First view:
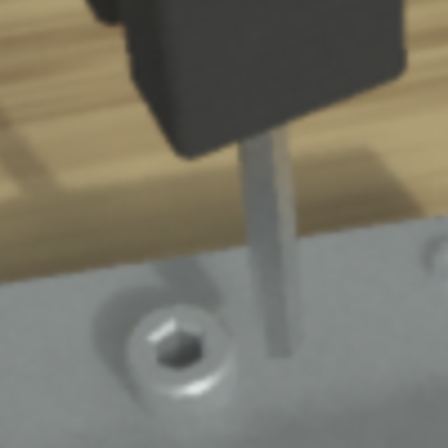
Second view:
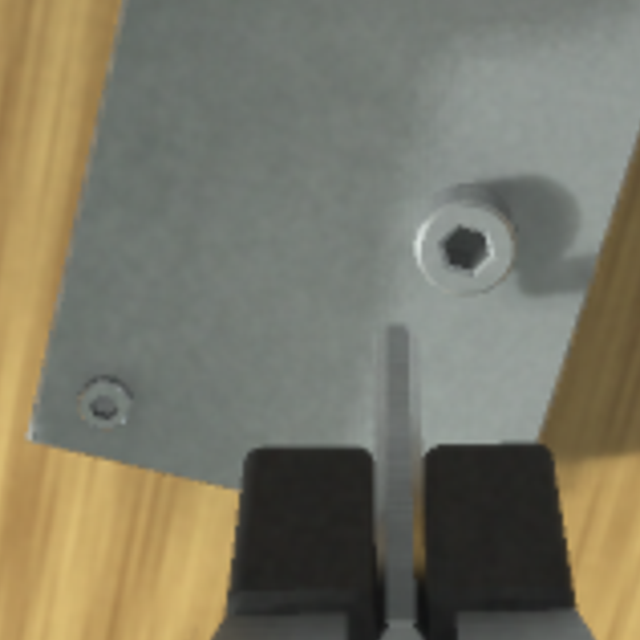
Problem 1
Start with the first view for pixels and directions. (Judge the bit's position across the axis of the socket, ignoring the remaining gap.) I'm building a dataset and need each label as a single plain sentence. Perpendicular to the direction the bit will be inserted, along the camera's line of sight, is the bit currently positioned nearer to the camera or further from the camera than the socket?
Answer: It is positioned nearer to the camera.
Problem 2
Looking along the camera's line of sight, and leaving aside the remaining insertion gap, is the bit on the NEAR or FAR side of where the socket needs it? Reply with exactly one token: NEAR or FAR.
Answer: NEAR
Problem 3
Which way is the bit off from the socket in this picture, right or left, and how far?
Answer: Right, 7.0 mm
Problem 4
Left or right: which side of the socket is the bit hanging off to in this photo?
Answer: right
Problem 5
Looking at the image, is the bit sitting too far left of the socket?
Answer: No
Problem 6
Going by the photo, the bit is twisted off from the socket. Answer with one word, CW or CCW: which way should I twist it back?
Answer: CW
